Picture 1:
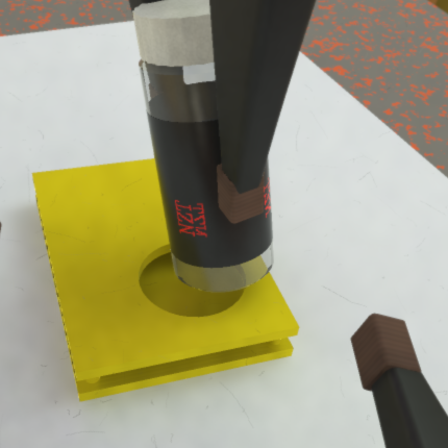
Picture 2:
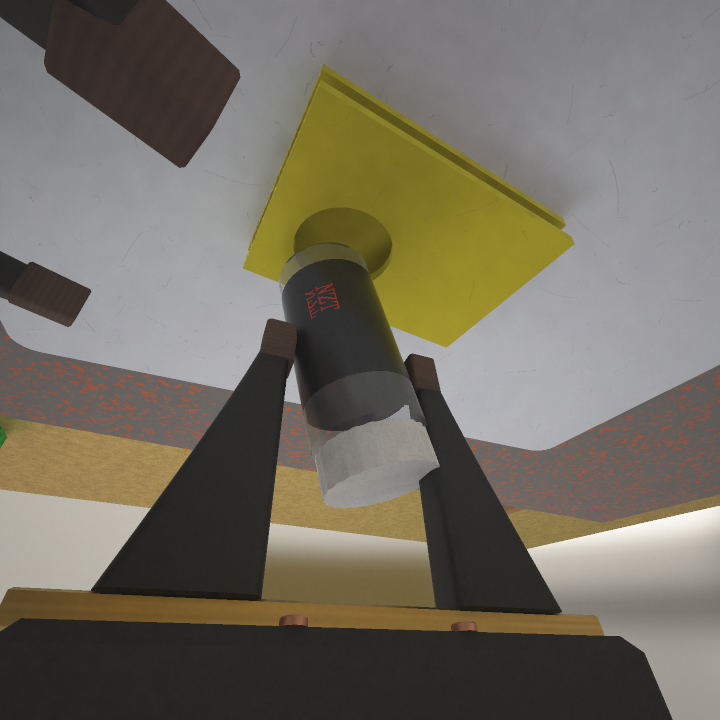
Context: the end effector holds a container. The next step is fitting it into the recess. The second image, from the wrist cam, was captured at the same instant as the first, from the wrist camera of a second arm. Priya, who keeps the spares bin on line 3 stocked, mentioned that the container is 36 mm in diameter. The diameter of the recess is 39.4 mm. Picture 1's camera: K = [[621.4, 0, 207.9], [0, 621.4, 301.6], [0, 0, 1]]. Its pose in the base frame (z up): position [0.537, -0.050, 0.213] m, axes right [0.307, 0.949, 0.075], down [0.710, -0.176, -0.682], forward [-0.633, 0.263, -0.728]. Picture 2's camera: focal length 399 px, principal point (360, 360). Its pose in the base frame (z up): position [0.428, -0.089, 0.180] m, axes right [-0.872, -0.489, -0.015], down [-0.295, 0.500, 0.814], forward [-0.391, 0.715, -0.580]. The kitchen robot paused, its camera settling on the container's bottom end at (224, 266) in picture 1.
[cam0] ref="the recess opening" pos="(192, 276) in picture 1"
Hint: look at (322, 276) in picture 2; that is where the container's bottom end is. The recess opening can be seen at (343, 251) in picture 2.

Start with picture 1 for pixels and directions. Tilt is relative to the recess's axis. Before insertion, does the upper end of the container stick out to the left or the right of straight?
left
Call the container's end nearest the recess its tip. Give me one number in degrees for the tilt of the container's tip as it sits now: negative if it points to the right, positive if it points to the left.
-11°
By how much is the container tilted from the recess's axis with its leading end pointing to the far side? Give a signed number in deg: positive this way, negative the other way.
-10
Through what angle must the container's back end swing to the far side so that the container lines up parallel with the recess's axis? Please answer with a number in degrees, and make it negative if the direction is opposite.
-10
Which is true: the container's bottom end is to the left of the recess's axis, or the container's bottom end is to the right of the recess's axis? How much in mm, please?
11.1 mm right
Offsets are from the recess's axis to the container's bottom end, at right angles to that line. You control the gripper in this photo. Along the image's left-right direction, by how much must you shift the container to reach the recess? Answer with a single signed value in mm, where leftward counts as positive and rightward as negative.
+11.1 mm
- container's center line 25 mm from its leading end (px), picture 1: (217, 204)
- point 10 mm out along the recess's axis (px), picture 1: (194, 256)
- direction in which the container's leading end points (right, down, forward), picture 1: [0.11, 0.80, 0.59]
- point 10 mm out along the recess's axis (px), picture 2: (342, 268)
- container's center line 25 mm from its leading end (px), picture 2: (335, 322)
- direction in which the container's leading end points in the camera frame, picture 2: [-0.24, -0.79, 0.56]
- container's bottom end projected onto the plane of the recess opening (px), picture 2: (323, 265)
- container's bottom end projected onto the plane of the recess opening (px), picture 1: (222, 278)
